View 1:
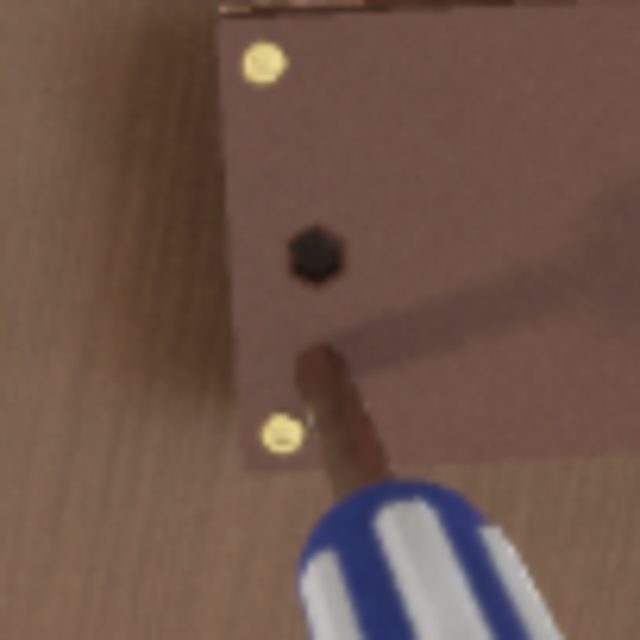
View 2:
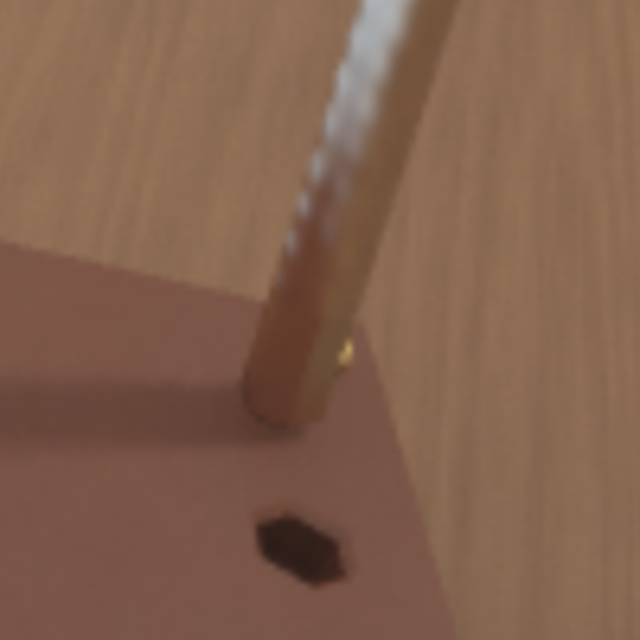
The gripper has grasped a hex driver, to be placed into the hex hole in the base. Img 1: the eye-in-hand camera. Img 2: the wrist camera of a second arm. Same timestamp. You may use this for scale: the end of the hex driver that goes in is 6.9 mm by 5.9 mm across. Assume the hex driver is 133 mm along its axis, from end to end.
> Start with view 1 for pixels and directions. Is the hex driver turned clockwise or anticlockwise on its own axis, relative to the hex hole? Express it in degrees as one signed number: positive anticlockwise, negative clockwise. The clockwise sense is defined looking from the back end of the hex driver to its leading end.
-4
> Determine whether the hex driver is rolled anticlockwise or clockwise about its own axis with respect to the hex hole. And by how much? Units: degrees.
Clockwise, 4°
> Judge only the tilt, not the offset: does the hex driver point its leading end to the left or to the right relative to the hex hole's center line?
Left
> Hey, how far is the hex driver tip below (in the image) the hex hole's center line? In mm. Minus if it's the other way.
+13.9
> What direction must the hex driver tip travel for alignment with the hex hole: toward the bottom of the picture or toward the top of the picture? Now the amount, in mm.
Up, 13.9 mm
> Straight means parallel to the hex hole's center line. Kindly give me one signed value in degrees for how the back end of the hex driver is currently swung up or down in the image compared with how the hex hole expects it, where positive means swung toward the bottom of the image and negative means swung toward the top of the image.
+7°
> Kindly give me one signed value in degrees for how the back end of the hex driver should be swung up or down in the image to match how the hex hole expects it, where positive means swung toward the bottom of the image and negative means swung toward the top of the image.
-7°
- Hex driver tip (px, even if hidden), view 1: [319, 367]
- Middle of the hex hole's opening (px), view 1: [316, 257]
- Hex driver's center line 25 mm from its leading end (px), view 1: [349, 445]
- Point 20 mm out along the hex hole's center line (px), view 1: [316, 289]
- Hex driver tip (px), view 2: [279, 407]
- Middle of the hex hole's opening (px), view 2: [304, 543]
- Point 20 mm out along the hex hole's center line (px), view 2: [425, 331]
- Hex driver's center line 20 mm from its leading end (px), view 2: [353, 177]
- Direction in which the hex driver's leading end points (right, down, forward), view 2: [-0.31, 0.90, 0.30]
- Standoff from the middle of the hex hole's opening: 0.6 mm
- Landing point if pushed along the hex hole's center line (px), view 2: [275, 413]
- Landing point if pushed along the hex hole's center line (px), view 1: [319, 365]
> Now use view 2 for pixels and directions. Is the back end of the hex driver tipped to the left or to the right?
left
